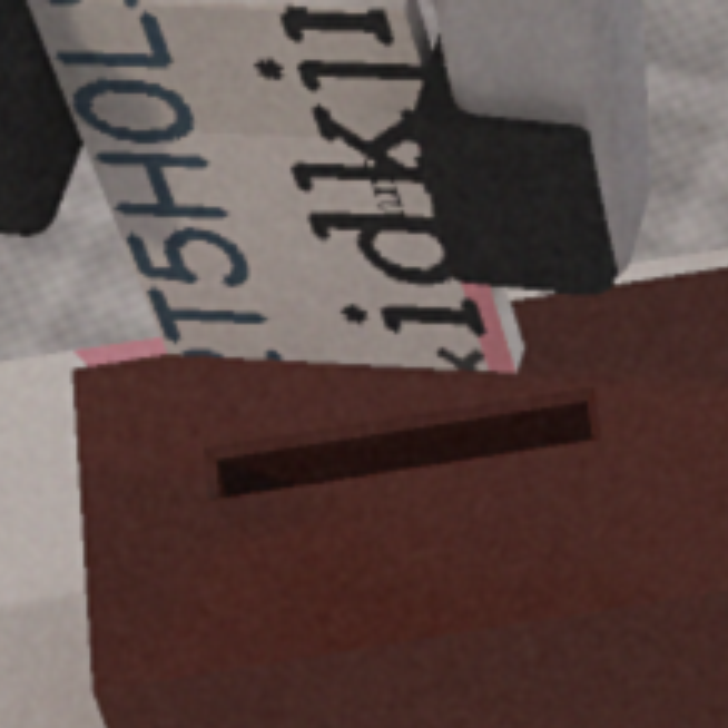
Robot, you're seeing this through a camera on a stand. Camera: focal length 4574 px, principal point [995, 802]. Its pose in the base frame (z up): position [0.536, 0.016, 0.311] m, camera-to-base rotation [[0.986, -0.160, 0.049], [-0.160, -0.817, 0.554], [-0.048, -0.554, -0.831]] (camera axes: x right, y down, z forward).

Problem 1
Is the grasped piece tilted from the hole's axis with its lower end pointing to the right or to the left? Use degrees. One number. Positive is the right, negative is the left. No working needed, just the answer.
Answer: +3
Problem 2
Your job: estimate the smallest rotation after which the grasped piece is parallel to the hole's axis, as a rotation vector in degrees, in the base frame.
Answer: [4, 4, 0]
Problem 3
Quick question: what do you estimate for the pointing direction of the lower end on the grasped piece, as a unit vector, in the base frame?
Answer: [0.07, -0.07, -1.00]
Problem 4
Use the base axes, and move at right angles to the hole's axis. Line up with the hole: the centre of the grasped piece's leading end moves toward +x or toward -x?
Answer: +x
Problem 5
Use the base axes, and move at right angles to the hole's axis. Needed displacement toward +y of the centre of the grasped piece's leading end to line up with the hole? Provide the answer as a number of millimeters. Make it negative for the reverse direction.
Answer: +0.1
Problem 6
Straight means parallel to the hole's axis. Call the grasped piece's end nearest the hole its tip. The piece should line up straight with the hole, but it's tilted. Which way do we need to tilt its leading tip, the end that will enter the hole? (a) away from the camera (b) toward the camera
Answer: a
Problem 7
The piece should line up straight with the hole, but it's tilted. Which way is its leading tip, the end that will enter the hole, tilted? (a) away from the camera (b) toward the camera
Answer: b
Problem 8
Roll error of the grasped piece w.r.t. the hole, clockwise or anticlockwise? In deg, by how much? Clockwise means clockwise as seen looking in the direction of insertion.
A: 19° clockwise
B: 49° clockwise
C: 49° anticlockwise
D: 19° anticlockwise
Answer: A
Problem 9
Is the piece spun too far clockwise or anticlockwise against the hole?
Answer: clockwise
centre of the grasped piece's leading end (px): [345, 353]
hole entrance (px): [402, 443]
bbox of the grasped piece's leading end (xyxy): [168, 332, 524, 374]
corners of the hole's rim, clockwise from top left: [214, 453], [585, 395], [591, 433], [217, 492]
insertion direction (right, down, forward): [0.05, 0.55, 0.83]
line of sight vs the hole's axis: 39°
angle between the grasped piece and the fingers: 5°
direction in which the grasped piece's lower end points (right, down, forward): [0.12, 0.60, 0.79]
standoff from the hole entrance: 10.2 mm
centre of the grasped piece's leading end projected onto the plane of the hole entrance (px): [370, 449]
